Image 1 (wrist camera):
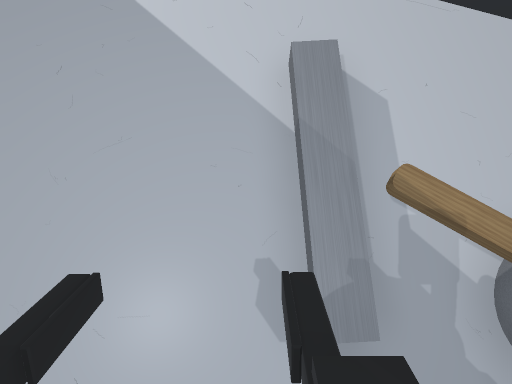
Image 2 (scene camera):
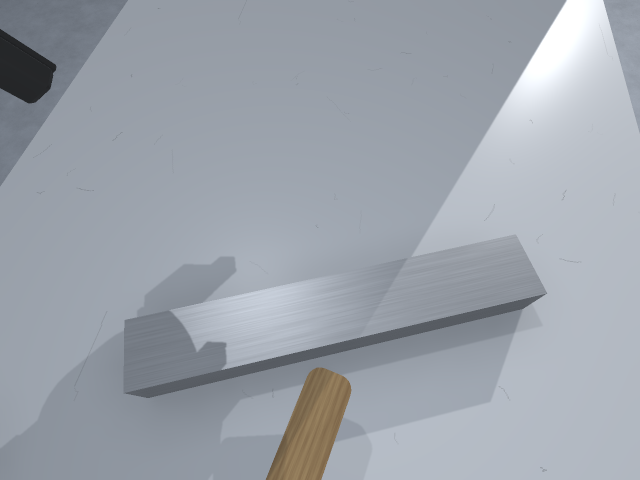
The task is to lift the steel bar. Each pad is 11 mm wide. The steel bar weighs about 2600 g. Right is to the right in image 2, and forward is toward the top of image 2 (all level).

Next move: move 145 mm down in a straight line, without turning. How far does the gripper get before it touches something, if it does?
All the way
